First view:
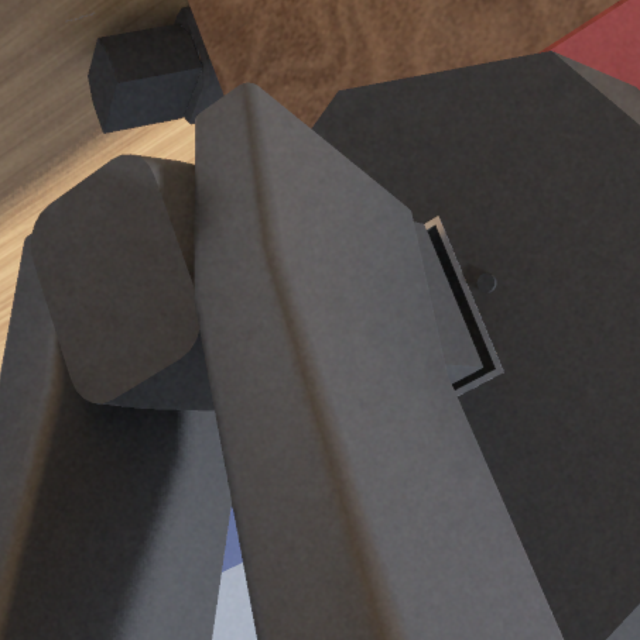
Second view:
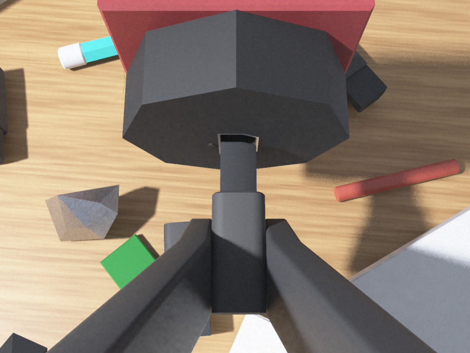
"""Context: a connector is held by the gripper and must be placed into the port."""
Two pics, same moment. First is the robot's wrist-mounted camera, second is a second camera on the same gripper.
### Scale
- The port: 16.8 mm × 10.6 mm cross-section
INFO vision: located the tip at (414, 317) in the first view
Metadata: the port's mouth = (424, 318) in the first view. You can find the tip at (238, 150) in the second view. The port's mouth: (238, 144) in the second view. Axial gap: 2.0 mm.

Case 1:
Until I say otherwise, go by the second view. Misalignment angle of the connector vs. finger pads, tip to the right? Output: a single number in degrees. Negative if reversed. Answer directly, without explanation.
0
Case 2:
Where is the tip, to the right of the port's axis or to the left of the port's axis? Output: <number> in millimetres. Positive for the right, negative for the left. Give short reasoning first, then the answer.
Tip at (238, 150), port at (238, 144)
Gap along the axis ≈ 2.0 mm
Pushed straight in, it lands at (238, 144)
Its miss has a component of 0.0 px to the left
Scale that way ≈ 3.31 px/mm
Offset = 0.0 / 3.31 = 0.0 mm
Final answer: 0.0
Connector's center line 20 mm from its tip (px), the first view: (304, 303)
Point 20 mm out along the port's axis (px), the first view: (317, 305)
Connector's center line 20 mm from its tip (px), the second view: (238, 216)
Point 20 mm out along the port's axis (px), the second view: (238, 209)
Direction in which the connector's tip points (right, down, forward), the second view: [0.00, -0.96, 0.28]
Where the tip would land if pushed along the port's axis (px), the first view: (424, 318)
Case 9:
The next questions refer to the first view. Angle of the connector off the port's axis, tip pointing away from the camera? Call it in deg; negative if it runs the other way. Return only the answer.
0
